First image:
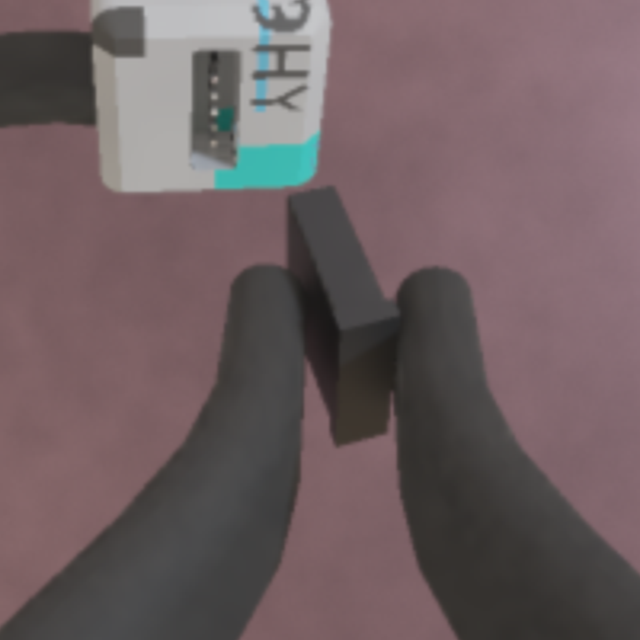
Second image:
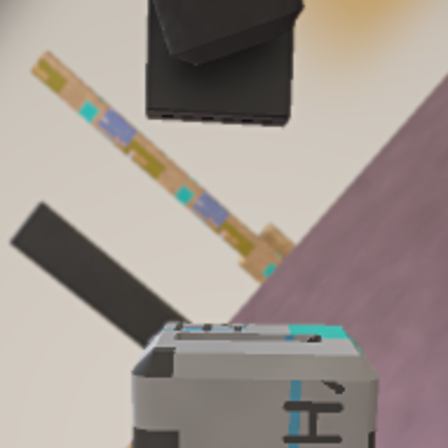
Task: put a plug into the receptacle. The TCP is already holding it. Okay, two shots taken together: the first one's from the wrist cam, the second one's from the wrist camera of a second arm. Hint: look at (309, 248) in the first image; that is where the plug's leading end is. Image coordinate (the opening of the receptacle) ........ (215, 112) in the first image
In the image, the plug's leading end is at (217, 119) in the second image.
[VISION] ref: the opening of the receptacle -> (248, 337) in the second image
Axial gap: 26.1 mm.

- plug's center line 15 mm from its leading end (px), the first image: (357, 364)
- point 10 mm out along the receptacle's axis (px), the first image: (222, 171)
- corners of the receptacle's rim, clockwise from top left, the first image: (191, 50), (242, 49), (237, 169), (191, 171)
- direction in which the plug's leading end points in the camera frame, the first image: [-0.31, -0.72, 0.62]
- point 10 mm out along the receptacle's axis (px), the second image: (250, 256)
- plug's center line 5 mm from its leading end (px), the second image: (218, 77)
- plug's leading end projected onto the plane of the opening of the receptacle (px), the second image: (215, 327)
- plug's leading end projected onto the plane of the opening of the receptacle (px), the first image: (280, 82)
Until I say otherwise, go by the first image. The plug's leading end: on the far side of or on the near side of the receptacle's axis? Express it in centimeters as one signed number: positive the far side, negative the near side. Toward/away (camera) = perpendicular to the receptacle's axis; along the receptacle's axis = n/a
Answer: -0.3
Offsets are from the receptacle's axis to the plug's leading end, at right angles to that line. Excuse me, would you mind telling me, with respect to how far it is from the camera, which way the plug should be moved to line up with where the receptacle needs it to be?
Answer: Farther from the camera
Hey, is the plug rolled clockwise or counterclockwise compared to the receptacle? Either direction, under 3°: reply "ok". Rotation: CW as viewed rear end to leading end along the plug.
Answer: counterclockwise
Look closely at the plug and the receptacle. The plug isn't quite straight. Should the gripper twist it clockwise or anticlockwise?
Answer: clockwise
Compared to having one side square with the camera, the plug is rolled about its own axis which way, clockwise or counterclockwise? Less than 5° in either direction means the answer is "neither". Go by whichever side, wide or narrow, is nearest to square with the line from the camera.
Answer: clockwise
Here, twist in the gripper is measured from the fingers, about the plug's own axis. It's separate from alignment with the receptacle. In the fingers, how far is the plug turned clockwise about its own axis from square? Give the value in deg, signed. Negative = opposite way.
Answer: +1
